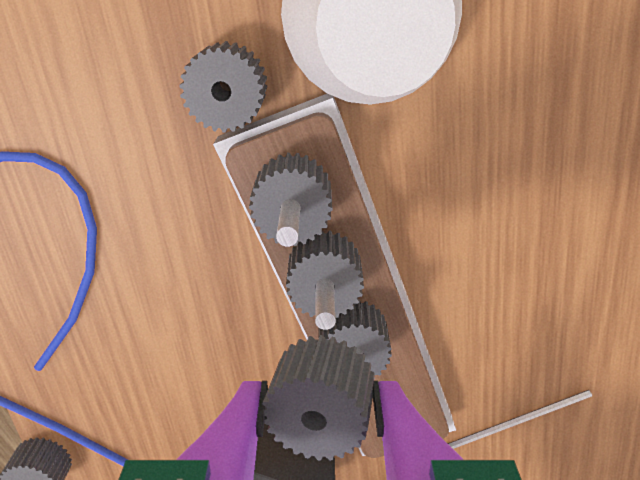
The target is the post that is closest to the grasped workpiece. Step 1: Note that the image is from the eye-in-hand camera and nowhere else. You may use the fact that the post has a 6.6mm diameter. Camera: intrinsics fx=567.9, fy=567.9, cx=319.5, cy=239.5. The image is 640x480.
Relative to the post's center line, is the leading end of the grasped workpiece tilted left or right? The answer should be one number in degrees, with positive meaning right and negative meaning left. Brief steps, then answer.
Leading end at [326, 375]
10 mm back along its center line: [319, 399]
If it were straight, that would be at [326, 399]
The difference has a component of 6.9 px left
At about 3.69 px/mm, that's 6.9 / 3.69 = 1.9 mm
Its tail end leans asin(1.9 / 10) = 11° that way, so its leading end points right
Final answer: +11
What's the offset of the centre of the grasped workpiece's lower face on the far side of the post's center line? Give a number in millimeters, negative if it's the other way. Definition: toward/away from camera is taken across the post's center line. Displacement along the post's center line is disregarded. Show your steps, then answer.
Leading end at [326, 375], post at [325, 321]
Gap along the axis ≈ 25.1 mm
Pushed straight on, it lands at [325, 325]
Its miss has a component of 4.5 px away from the camera
Scale that way ≈ 2.57 px/mm
Offset = 4.5 / 2.57 = 1.8 mm
Final answer: +1.8
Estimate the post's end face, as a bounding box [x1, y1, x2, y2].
[315, 312, 335, 329]
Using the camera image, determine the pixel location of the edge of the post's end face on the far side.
[325, 329]
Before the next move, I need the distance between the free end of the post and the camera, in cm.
18.7 cm
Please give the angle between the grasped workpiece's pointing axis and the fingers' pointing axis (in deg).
11°
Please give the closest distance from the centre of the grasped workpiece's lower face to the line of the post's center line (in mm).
1.8 mm
